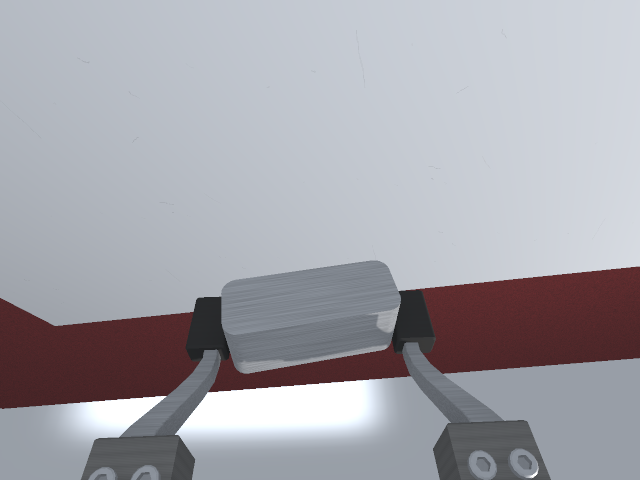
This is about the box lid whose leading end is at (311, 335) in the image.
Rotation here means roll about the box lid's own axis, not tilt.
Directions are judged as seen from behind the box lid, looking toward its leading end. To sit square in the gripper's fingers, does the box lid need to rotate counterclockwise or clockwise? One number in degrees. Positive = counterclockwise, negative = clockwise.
-8
